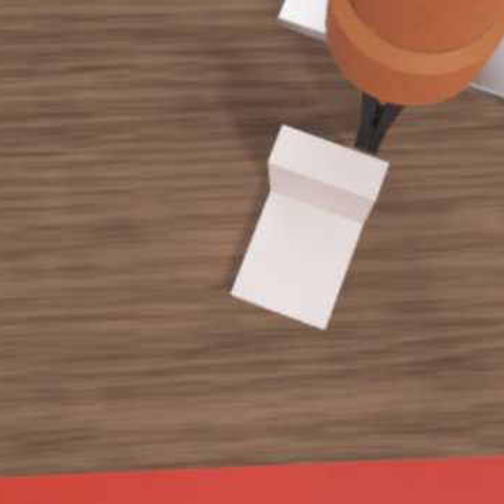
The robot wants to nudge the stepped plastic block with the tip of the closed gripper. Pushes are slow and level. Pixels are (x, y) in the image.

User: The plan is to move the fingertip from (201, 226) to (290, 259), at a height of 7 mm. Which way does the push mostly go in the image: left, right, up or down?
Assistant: right

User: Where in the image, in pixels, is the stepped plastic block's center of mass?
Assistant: (315, 207)

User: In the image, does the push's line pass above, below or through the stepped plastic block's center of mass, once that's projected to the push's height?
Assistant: Below it

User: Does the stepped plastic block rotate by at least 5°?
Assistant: Yes.
